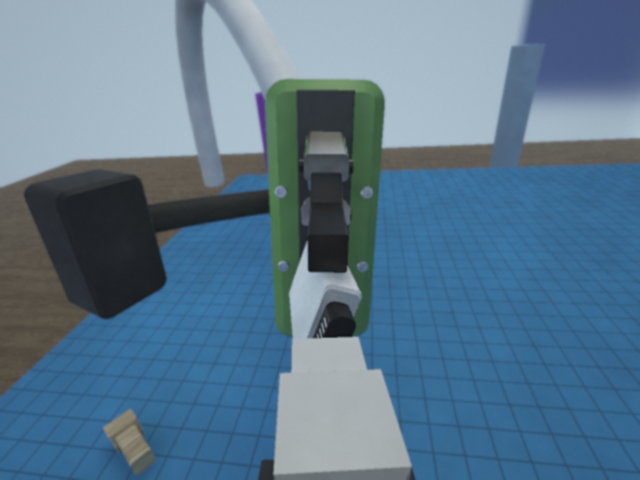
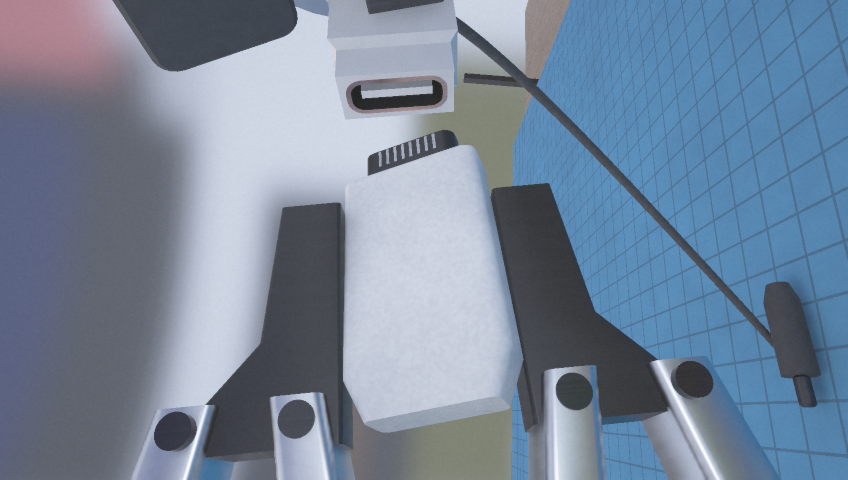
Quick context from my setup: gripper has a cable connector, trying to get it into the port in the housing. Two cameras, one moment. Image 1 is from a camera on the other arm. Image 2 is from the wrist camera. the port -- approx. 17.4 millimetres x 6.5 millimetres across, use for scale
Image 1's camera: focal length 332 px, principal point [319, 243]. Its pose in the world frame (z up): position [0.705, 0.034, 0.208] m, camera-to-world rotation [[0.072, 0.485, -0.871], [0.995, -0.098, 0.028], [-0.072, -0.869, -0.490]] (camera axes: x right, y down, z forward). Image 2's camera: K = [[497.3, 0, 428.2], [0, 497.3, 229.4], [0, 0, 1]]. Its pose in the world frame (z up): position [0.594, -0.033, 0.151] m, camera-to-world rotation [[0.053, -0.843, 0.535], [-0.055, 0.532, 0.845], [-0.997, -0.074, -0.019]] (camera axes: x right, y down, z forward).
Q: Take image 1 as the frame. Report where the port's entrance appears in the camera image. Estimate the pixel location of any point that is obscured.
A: [324, 388]
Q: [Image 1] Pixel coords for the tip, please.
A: [332, 351]
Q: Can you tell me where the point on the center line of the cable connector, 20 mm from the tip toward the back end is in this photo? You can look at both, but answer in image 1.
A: [320, 302]
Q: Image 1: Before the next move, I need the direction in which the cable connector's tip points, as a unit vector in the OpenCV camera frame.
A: [0.12, 0.36, -0.93]
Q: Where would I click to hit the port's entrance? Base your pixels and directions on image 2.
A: [397, 95]
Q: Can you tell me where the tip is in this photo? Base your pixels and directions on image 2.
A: [412, 151]
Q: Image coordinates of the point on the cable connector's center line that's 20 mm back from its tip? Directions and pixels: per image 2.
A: [420, 242]
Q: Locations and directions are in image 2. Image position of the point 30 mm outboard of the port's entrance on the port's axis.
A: [403, 227]
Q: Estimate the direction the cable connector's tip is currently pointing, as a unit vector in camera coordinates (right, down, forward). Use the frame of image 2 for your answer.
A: [-0.09, -0.81, 0.58]
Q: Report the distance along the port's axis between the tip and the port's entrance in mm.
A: 12.2 mm
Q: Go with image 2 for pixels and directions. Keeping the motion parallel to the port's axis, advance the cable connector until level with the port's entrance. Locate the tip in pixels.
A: [409, 104]
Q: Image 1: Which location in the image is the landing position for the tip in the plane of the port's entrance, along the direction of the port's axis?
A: [338, 397]
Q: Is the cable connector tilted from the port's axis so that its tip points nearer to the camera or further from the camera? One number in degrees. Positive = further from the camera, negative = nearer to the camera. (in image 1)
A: -1
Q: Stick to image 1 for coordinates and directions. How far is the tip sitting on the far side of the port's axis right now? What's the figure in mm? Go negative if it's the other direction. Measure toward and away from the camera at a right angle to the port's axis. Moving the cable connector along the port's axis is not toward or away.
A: 2.4
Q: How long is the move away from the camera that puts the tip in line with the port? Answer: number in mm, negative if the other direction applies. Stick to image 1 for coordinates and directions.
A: -2.4
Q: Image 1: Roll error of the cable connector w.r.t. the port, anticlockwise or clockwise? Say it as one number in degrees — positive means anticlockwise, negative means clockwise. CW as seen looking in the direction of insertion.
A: 19
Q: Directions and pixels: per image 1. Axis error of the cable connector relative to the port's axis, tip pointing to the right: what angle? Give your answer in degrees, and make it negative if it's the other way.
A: 4
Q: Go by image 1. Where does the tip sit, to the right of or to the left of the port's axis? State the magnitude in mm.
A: 2.3 mm right
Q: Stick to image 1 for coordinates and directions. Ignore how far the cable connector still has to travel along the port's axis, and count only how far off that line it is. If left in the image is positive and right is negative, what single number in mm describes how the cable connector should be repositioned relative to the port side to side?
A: +2.3 mm
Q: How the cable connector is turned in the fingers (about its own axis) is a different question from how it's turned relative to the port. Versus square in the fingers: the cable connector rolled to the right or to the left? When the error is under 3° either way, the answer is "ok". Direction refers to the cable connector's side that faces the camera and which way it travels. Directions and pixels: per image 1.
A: Right
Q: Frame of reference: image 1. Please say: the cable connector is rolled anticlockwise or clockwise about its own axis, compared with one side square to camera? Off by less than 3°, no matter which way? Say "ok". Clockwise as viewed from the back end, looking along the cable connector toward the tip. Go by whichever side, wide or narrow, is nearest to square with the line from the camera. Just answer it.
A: Anticlockwise
